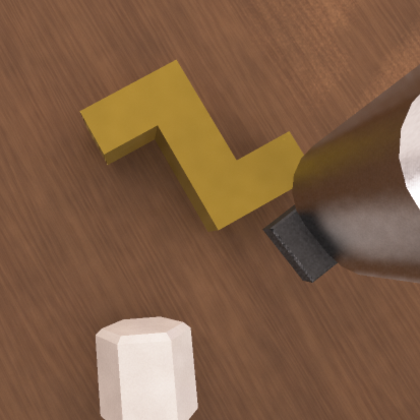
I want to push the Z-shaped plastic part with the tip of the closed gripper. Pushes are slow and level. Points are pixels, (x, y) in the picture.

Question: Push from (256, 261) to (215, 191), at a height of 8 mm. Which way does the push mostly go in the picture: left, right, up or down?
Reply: up

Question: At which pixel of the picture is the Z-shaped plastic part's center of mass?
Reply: (192, 149)

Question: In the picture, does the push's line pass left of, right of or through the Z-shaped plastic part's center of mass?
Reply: Through it

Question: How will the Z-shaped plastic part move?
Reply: It slides along with almost no turn.
